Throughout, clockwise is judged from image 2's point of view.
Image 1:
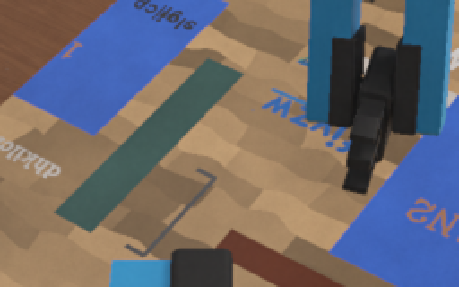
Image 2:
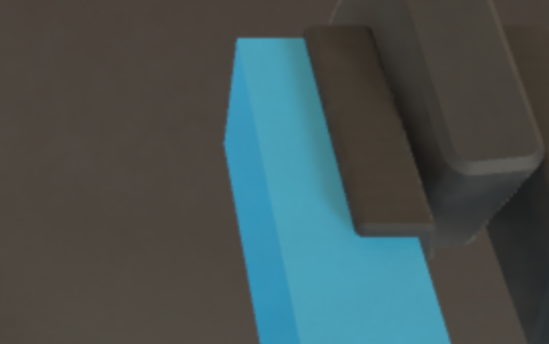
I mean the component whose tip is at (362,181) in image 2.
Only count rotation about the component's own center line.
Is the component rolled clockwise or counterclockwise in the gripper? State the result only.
Counterclockwise

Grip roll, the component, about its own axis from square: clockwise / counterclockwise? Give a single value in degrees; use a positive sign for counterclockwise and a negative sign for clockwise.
+7
